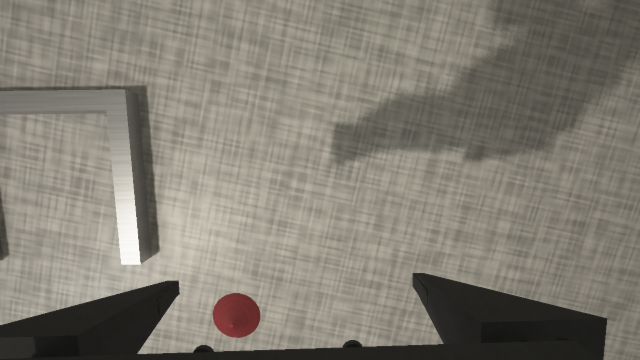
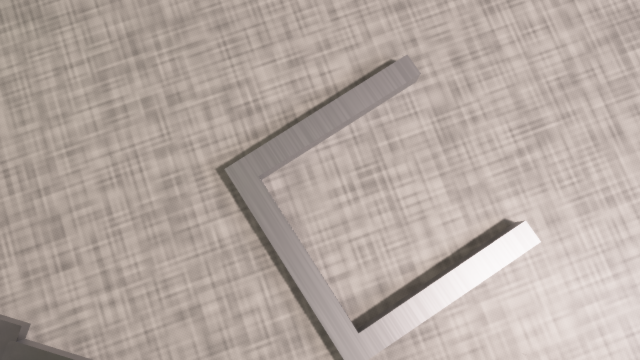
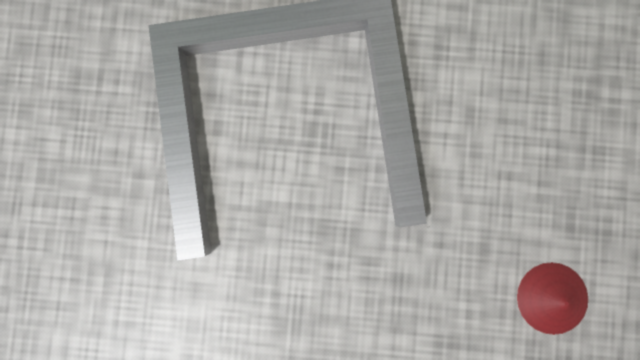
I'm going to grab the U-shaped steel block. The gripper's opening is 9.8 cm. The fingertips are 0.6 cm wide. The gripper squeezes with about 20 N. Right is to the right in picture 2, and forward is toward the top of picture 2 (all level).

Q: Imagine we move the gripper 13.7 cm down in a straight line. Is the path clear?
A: No
